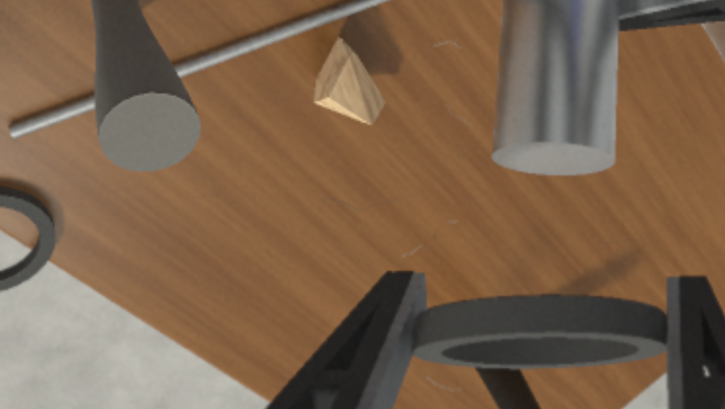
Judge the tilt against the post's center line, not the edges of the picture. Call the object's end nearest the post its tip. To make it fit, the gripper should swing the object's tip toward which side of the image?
Right
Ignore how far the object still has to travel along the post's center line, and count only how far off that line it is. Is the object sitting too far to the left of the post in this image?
Yes
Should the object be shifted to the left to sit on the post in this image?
No
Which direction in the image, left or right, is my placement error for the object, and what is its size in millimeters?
Left, 0.7 mm
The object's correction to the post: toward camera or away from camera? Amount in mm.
Away from camera, 5.3 mm.
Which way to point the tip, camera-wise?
Toward the camera.
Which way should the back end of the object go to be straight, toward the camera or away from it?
Away from the camera, by 2°.
